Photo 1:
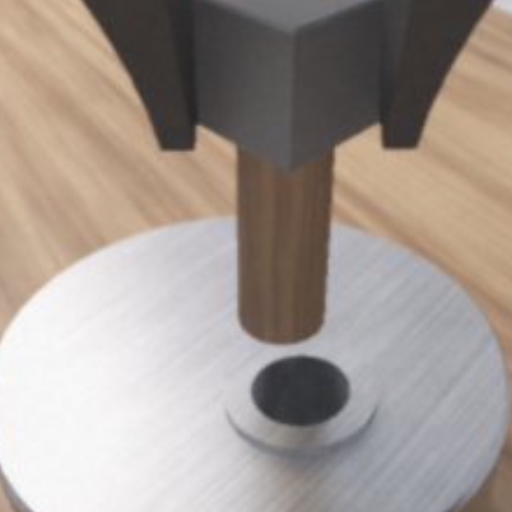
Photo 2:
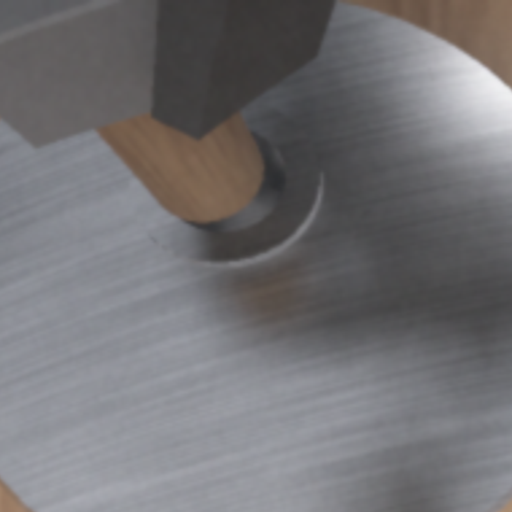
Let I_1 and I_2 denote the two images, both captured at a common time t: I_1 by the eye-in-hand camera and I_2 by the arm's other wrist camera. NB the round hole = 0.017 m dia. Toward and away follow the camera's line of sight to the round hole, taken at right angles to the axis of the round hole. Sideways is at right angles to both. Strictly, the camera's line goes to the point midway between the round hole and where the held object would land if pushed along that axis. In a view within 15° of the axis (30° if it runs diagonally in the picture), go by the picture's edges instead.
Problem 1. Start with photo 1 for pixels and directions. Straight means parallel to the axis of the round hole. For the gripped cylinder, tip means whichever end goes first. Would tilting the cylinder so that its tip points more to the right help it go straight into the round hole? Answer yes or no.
yes
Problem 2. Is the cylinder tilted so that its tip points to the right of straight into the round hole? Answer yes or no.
no
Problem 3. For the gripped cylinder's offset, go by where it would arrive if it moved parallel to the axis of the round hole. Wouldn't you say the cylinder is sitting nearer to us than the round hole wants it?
No
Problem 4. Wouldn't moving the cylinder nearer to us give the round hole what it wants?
Yes
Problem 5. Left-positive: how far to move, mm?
-3 mm
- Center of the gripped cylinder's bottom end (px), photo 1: (281, 315)
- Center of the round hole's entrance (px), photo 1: (300, 389)
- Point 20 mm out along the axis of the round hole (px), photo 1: (298, 301)
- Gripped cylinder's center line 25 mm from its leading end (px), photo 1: (284, 188)
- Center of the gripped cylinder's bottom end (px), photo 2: (206, 172)
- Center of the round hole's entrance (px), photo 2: (223, 178)
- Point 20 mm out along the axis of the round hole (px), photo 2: (192, 124)
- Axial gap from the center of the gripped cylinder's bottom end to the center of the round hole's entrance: 14 mm
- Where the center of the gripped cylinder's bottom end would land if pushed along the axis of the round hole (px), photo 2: (226, 206)
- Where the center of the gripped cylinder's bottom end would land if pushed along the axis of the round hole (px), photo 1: (283, 375)
